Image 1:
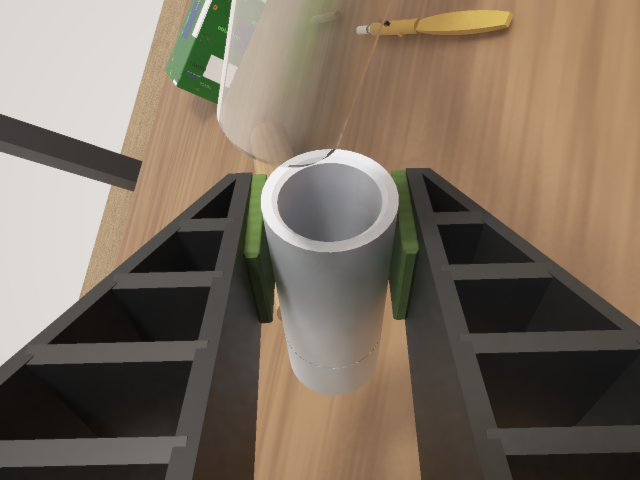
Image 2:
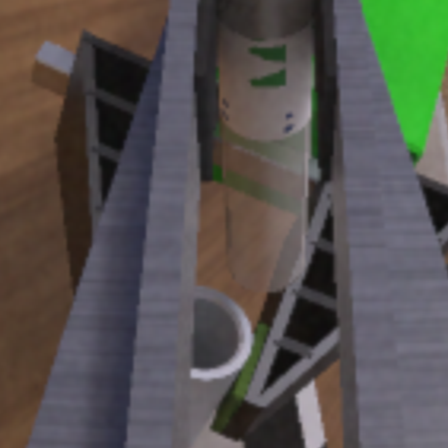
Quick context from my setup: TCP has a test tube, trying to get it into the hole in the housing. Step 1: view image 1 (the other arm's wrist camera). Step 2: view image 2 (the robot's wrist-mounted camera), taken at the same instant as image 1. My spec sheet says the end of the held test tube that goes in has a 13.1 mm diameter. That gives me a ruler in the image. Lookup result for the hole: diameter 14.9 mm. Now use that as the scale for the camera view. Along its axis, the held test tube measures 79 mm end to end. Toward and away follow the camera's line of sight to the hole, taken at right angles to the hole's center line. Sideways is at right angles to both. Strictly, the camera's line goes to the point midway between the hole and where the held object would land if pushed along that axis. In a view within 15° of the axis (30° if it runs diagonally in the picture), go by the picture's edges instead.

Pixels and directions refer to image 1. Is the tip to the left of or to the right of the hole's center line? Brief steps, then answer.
Tip at (278,128), hole at (329,196)
Gap along the axis ≈ 17.7 mm
Pushed straight in, it lands at (291,232)
Its miss has a component of 40.5 px left
Scale that way ≈ 7.34 px/mm
Offset = 40.5 / 7.34 = 5.5 mm
Answer: left
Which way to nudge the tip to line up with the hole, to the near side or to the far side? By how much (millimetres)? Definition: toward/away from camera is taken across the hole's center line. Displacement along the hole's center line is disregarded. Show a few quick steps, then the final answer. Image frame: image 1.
Image 1: tip at (278,128), hole at (329,196)
Image 2: tip at (265,264), hole at (199,331)
Let g be the gap along the axis, d the offset away from image 1's camera, and s the offset to the right in image 1
s ≈ -5.5 mm
In image 1 it looks 7.2 mm out along the axis: 0.67 g + 0.74 d + 0.04 s = 7.2
In image 2 it looks 15.2 mm out along the axis: 0.54 g - 0.83 d - 0.13 s = 15.2
Solving: g = 17.7 mm, d = -6.0 mm
Answer: far side, 6.0 mm
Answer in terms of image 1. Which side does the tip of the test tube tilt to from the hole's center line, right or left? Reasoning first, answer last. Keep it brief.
Tip at (278,128)
10 mm back along its center line: (300,43)
If it were straight, that would be at (268,43)
The difference has a component of 32.1 px right
At about 11.04 px/mm, that's 32.1 / 11.04 = 2.9 mm
Its back end leans asin(2.9 / 10) = 17° that way, so its tip points left
Answer: left
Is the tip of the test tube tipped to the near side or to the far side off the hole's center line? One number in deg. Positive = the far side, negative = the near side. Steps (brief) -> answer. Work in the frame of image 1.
If it were straight, the test tube would be seen about 50° from end-on
It's seen about 53° from end-on
Its back end leans 53 - 50 = 3° to the far side, so its tip points to the near side
Answer: -3
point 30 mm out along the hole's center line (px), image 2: (247,240)
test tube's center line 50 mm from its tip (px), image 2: (265,53)
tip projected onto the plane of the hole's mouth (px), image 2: (236,315)
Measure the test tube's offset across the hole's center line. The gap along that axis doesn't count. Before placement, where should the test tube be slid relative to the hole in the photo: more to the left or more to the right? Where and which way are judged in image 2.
It should be slid more to the left.
